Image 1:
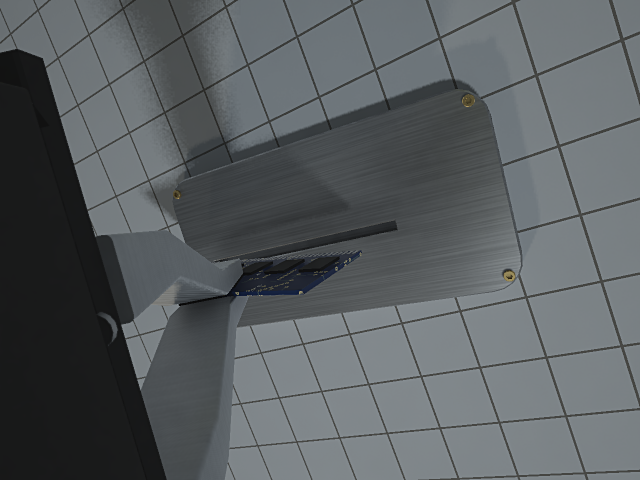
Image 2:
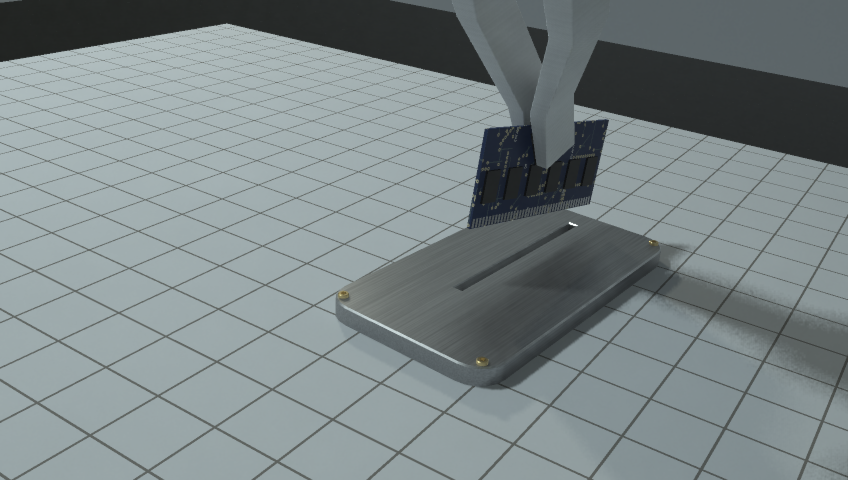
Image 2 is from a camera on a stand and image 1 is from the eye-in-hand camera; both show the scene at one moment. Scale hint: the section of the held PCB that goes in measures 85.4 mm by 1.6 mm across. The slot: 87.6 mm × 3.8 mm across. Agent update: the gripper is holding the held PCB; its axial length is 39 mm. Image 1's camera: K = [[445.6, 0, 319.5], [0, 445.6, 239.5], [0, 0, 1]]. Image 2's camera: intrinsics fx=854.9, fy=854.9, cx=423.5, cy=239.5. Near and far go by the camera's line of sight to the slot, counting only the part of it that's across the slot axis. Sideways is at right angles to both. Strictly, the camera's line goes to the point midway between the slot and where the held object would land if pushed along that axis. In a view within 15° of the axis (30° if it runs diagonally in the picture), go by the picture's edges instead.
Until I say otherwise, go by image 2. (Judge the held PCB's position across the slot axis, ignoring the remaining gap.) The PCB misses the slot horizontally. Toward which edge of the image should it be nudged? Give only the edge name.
left

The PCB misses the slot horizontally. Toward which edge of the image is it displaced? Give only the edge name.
right

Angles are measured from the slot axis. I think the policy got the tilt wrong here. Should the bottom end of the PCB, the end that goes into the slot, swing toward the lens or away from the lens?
away

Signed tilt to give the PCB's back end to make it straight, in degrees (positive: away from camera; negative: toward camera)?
-7°

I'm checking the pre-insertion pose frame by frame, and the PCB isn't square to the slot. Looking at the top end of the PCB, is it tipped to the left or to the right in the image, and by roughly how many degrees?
To the right, about 4°

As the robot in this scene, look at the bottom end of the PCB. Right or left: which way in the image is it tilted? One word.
left

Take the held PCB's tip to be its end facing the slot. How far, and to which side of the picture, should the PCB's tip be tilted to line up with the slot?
4° to the right

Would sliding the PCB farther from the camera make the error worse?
Yes
